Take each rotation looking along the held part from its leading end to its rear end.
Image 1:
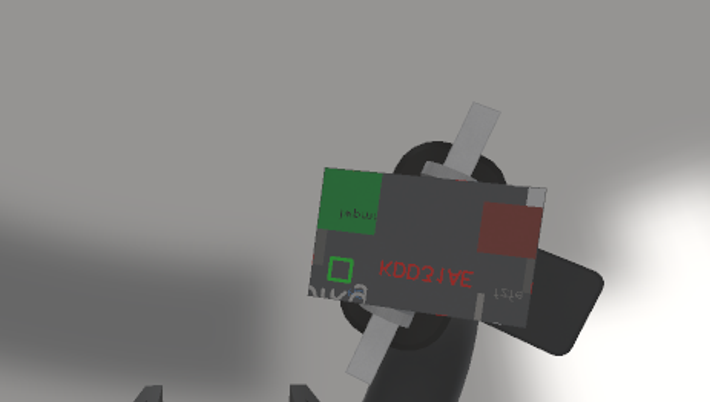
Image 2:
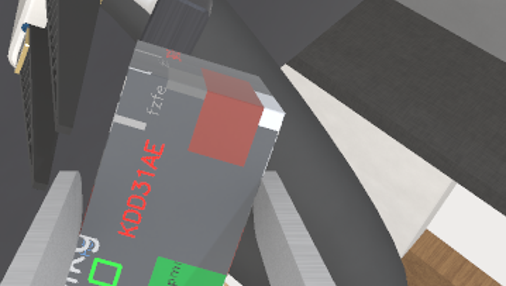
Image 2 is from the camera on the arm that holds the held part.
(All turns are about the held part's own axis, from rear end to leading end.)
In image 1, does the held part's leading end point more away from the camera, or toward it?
toward
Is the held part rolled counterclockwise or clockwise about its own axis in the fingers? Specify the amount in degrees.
counterclockwise, 17°
